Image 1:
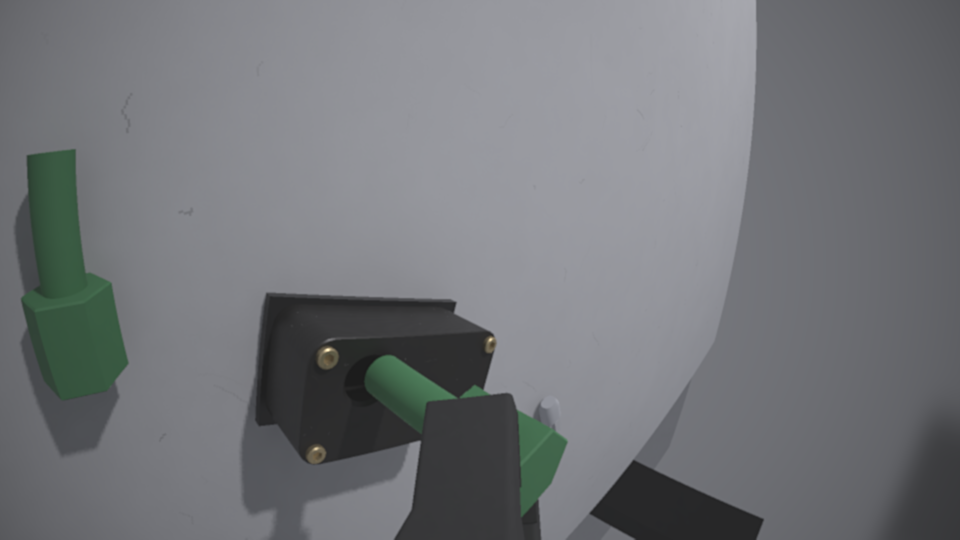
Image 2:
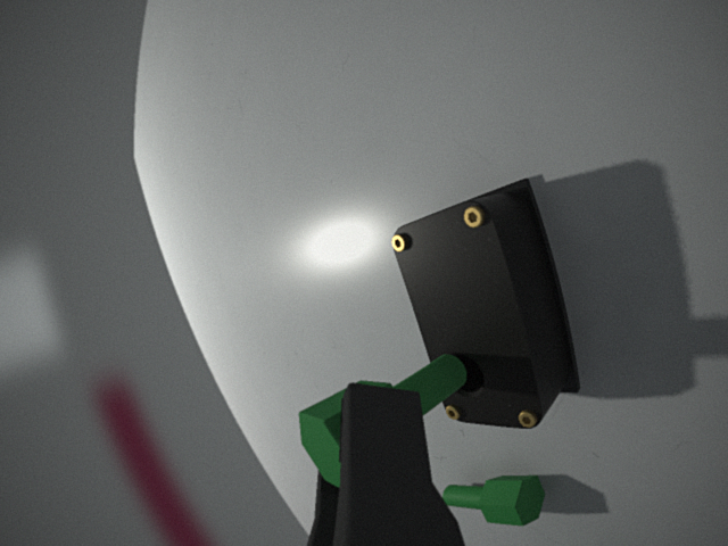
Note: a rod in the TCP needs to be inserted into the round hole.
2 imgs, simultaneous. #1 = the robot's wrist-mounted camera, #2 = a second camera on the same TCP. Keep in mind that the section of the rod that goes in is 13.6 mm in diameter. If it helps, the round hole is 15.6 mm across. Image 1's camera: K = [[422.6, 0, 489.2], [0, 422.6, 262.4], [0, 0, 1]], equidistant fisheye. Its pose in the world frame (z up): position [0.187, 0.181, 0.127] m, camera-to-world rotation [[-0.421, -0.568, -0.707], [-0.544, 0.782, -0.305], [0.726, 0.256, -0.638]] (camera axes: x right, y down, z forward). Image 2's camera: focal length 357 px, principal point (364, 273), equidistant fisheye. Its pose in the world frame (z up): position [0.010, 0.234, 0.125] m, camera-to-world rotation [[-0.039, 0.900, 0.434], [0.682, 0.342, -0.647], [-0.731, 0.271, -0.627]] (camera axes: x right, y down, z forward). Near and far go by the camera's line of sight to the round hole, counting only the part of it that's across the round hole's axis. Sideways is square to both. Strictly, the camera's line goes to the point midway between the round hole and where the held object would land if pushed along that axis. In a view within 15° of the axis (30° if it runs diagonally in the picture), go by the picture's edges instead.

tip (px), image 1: (383, 375)
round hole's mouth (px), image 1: (368, 381)
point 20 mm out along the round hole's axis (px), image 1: (407, 414)
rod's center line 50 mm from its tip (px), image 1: (511, 464)
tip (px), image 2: (451, 371)
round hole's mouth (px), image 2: (463, 375)
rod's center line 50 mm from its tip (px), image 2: (344, 442)
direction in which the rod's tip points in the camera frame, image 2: [0.74, -0.23, 0.63]
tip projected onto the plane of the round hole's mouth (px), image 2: (454, 368)
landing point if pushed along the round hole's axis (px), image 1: (378, 372)
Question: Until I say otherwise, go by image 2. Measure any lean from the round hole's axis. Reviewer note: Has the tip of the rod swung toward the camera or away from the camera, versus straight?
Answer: The tip has swung 2° away from the camera.
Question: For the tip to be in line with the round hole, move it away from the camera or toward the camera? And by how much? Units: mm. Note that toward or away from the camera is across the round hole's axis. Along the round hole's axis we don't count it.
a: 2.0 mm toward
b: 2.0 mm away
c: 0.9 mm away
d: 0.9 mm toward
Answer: d
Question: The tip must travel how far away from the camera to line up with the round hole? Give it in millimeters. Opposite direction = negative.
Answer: -0.9
